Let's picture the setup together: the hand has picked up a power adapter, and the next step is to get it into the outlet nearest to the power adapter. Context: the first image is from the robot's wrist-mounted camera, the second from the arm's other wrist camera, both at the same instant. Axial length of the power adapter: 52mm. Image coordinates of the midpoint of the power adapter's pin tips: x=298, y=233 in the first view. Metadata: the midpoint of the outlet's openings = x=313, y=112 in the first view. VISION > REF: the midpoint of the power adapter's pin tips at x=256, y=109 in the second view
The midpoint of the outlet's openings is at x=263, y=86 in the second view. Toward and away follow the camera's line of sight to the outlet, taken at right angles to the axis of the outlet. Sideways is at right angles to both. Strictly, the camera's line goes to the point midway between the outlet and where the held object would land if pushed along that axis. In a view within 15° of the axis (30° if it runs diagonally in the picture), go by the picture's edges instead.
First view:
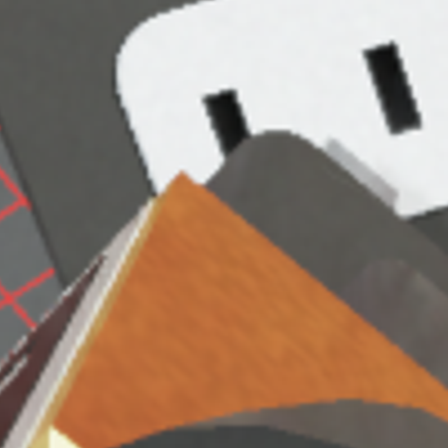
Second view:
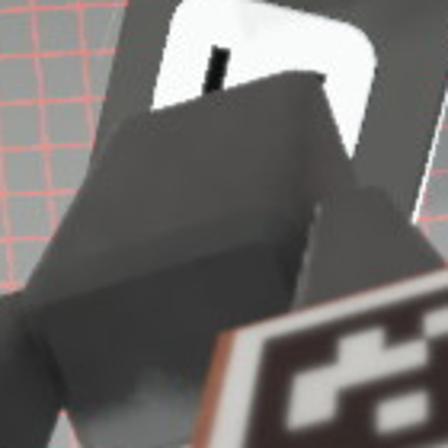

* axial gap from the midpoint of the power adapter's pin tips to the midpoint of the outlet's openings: 16.6 mm
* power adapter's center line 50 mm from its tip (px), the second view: x=186, y=337
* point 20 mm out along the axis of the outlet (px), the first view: x=303, y=228
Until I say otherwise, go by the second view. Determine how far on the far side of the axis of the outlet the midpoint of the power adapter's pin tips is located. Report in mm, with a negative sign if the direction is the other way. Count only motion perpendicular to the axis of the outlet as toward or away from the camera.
-2.0
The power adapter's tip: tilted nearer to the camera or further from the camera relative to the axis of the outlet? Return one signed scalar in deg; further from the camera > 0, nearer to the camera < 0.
-5
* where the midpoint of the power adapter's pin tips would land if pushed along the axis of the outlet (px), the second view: x=274, y=75
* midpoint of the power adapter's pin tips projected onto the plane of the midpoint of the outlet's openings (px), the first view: x=307, y=136
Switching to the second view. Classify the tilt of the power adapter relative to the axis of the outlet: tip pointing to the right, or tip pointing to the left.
left
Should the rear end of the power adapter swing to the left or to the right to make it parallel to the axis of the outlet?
left
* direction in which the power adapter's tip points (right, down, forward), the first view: [0.00, -0.23, 0.97]
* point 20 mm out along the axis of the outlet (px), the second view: x=239, y=129
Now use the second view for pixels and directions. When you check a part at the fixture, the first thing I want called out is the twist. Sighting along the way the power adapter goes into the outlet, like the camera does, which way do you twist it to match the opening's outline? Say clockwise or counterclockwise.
clockwise
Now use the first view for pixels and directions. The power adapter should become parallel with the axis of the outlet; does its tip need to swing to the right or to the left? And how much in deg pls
left, 5 deg
